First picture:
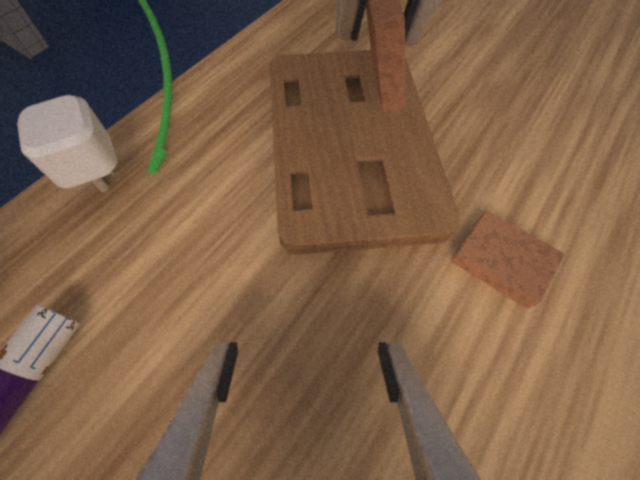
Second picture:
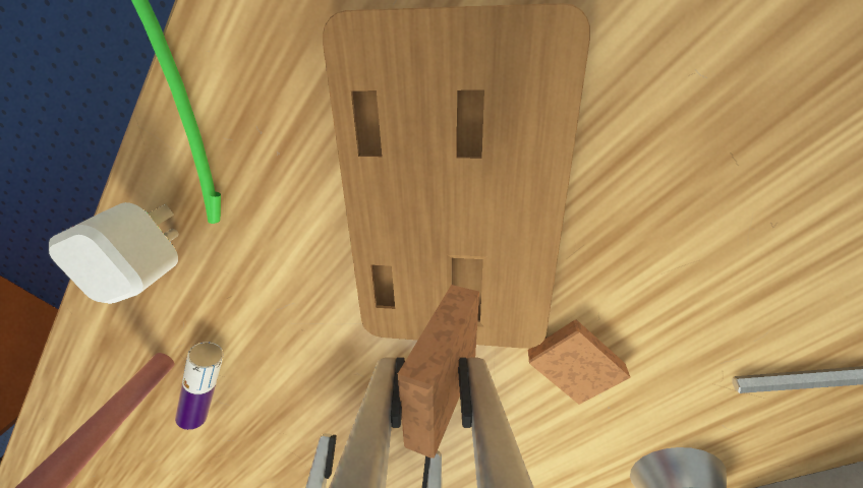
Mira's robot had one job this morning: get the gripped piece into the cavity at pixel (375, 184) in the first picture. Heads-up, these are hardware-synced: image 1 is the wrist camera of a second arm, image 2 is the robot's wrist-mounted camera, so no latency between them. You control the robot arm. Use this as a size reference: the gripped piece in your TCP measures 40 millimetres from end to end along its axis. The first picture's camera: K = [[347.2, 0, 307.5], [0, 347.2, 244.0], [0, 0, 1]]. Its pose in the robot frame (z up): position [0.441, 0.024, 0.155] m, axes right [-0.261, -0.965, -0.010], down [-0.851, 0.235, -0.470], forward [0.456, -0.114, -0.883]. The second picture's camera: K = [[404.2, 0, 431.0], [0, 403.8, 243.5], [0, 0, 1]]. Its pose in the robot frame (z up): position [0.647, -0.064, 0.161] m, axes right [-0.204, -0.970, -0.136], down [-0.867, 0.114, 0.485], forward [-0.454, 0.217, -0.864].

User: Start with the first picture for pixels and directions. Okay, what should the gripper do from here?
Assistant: Swing the gripped piece's back end 13 degrees to the right and 8 degrees away from the viewer, pivoting on its leading end. Shift the gripped piece 5.0 mm to the right and 18.9 mm toward the viewer. Then slide it straight in.

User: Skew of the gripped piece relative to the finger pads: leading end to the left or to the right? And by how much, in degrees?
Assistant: Right, 23 degrees

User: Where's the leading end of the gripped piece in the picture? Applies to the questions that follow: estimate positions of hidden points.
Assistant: [388, 86]

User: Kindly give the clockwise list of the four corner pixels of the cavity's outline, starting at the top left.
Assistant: [357, 160], [382, 158], [395, 212], [368, 214]

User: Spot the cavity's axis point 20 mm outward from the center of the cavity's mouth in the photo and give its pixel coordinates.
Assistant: [382, 158]

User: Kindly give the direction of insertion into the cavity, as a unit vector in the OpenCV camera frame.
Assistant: [0.01, 0.47, 0.88]

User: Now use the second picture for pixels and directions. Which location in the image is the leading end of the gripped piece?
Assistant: [464, 322]

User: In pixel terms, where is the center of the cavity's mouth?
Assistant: [466, 292]

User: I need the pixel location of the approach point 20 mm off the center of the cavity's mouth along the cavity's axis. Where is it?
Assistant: [463, 321]

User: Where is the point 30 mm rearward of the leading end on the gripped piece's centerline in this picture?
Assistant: [430, 391]

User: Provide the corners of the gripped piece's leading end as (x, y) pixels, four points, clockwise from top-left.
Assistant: [454, 285], [477, 291], [473, 355], [453, 349]

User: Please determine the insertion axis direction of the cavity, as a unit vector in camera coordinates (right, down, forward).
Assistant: [0.14, -0.48, 0.86]

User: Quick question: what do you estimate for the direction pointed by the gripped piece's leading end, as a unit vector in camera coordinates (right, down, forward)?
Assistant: [0.38, -0.50, 0.78]

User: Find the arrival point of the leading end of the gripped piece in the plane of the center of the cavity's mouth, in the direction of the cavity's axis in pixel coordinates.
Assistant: [471, 256]

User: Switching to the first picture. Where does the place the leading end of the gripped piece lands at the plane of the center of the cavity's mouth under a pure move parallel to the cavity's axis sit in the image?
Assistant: [372, 156]
